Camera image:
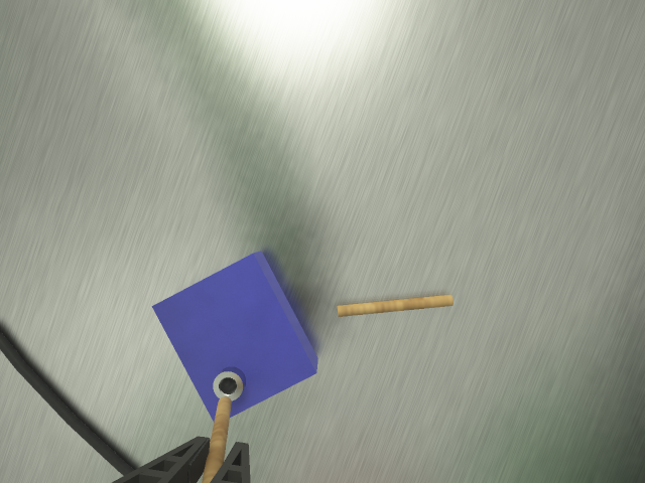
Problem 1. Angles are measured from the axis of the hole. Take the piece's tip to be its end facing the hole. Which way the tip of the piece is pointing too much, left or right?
It points too much to the left.
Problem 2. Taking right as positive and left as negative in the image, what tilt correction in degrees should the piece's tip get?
11°
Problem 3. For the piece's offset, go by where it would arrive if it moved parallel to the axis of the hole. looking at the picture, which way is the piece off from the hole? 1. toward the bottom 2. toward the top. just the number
1
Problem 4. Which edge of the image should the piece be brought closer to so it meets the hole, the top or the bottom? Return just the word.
top
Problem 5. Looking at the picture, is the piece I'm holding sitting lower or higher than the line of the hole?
lower
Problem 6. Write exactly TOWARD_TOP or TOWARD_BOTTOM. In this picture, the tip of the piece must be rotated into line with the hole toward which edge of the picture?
TOWARD_BOTTOM
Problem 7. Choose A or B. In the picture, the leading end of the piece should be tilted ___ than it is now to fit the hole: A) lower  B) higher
A
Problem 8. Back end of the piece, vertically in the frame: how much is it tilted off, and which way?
2°, down
